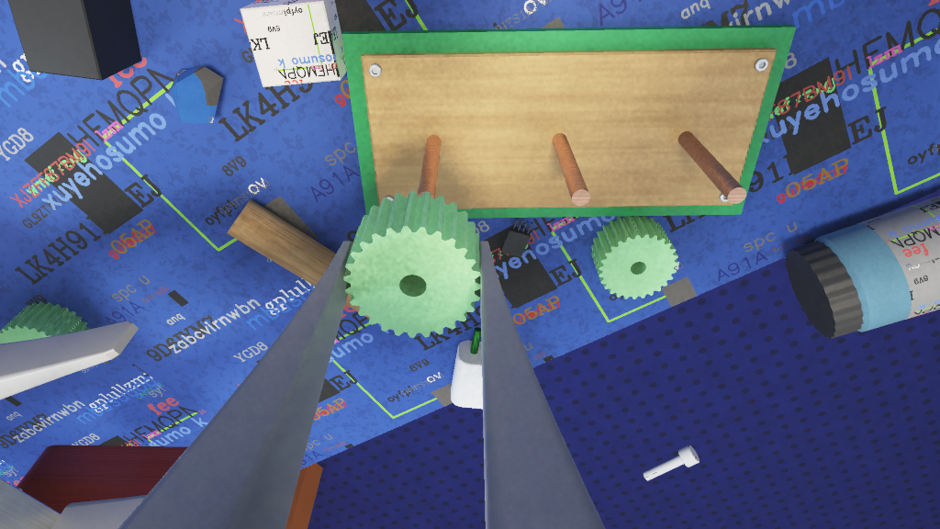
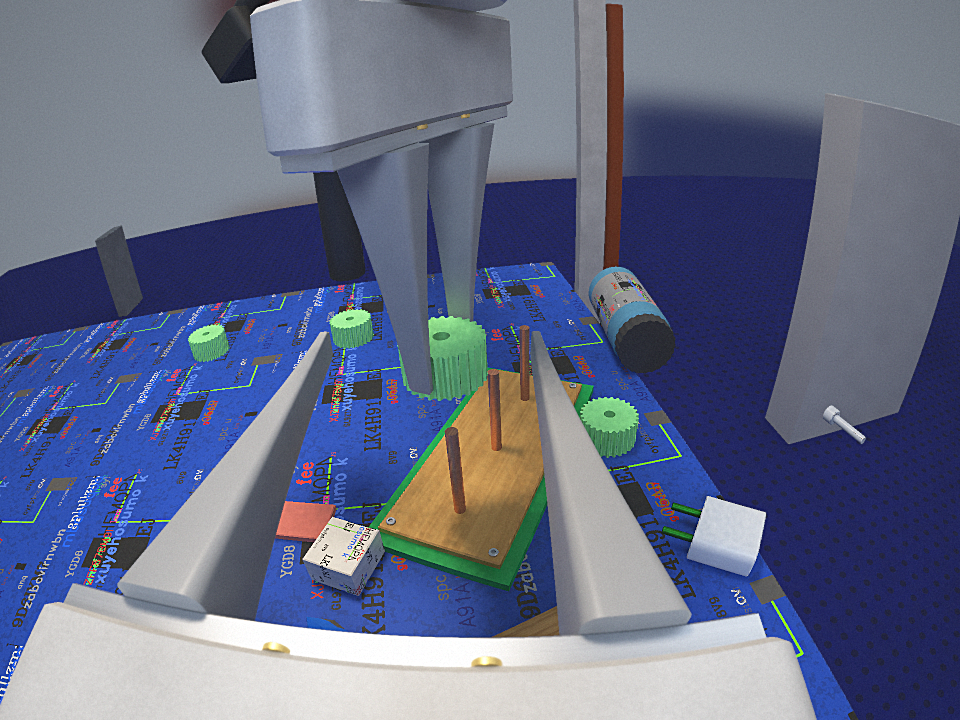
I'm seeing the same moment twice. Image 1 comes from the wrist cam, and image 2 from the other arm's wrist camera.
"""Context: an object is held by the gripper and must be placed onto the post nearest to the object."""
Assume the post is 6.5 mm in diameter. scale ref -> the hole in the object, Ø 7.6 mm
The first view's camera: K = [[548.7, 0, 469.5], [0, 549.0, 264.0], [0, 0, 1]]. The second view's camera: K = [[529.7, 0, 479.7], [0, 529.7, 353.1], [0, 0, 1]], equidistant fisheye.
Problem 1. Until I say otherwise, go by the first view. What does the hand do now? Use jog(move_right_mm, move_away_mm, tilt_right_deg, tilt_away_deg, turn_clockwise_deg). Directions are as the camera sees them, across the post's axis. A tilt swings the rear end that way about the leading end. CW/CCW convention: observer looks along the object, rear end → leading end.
jog(0.0, 0.2, 0, 0, 0)
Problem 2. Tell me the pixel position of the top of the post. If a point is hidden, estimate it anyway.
[425, 200]
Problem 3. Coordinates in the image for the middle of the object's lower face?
[418, 246]
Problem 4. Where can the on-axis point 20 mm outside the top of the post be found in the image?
[421, 228]
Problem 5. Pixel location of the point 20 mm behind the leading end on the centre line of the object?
[413, 284]
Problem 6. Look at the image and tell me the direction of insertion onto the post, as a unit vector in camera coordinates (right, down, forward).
[0.00, -0.56, 0.83]
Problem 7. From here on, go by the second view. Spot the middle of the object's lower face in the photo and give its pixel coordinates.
[445, 376]
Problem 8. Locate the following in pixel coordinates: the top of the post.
[451, 431]
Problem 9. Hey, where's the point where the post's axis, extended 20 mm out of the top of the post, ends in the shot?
[447, 397]
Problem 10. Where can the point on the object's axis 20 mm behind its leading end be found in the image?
[441, 337]
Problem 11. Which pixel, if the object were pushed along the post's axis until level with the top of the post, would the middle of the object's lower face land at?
[451, 431]
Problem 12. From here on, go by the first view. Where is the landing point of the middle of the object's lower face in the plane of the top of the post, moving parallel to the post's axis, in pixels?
[425, 199]
